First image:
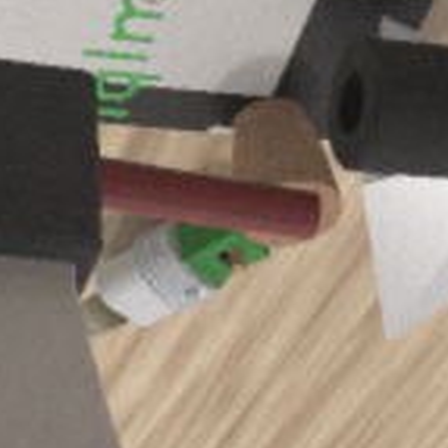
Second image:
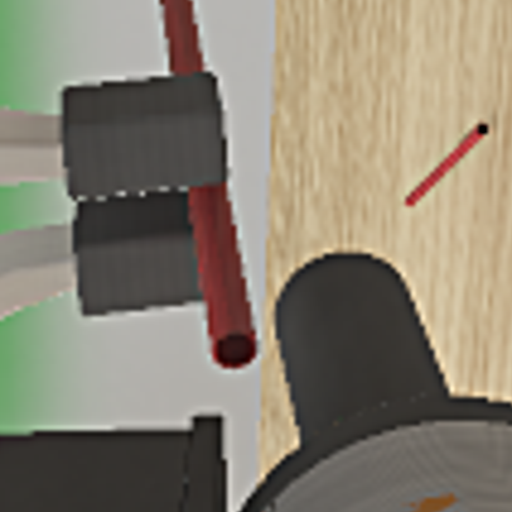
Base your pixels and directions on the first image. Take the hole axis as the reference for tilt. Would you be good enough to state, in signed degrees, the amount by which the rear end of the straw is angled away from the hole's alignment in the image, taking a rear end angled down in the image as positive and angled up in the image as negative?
-4°
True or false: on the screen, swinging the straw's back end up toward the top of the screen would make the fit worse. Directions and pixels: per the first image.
True
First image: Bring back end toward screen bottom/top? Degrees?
Toward screen bottom, 4°
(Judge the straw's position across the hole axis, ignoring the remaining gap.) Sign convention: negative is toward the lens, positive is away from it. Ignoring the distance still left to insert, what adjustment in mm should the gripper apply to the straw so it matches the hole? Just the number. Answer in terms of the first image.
2
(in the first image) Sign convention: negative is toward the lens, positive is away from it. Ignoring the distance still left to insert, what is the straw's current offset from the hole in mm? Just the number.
-2
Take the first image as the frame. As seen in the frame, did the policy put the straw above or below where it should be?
Below
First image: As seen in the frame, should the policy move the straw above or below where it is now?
Above
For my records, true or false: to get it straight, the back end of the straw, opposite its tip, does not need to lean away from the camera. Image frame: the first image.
False
